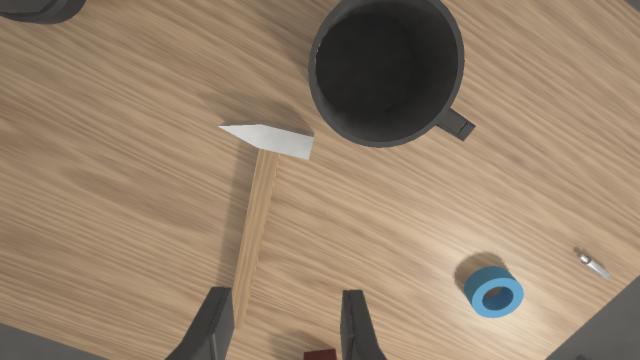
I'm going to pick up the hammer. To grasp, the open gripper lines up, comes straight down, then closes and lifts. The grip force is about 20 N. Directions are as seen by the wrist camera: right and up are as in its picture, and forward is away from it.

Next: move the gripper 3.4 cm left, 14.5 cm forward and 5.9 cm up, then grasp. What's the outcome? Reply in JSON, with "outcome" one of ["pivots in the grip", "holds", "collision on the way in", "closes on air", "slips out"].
{"outcome": "holds"}
